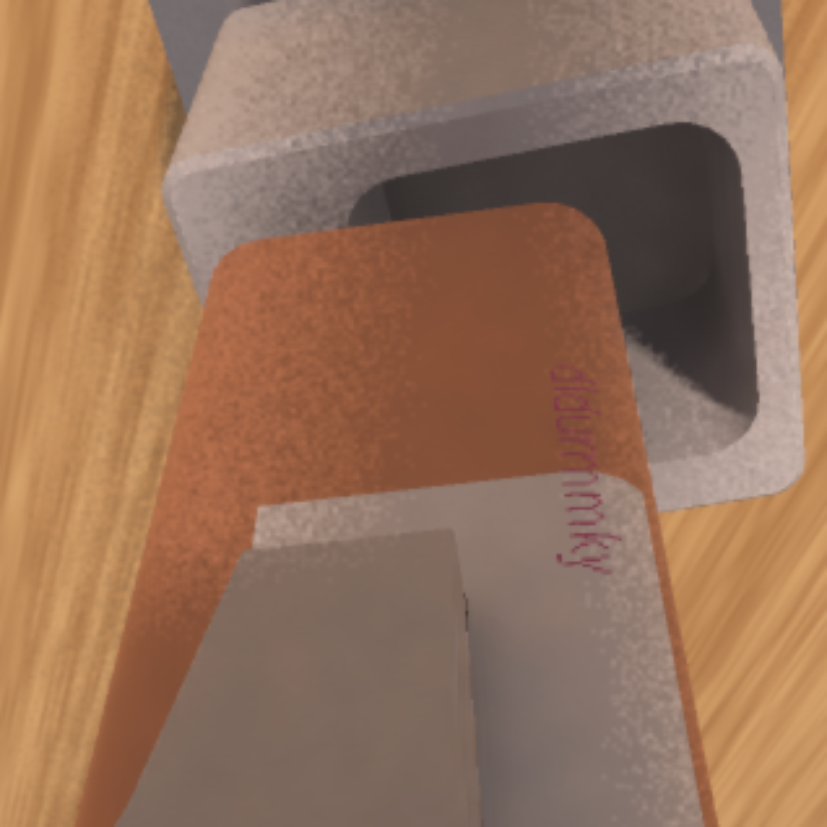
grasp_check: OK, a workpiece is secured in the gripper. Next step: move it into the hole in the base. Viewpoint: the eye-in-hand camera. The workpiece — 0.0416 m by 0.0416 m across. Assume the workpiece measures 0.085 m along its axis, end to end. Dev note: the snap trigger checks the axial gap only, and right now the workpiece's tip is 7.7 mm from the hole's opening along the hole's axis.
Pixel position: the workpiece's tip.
(426, 391)
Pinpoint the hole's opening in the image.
(561, 326)
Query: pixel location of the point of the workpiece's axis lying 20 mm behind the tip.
(425, 503)
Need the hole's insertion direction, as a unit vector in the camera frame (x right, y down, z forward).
[0.01, -0.65, 0.76]
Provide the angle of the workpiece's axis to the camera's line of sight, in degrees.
33.7°
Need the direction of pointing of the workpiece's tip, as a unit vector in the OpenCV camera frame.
[0.00, -0.65, 0.76]
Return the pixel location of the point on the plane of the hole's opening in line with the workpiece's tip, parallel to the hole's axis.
(427, 354)
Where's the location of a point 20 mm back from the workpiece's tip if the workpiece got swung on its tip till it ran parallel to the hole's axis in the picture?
(423, 502)
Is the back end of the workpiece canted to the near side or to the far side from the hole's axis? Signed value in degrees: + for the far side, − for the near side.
0.5
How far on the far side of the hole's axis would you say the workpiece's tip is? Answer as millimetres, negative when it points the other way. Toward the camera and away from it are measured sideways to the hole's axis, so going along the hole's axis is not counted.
2.9
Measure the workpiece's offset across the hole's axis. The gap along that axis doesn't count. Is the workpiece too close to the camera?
No.
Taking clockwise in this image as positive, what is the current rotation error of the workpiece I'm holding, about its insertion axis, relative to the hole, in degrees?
+4.0°
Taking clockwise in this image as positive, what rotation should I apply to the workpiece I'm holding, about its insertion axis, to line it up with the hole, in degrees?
-4.0°
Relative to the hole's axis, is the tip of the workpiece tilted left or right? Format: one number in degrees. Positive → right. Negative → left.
-0.7
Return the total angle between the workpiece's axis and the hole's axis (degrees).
0.8°
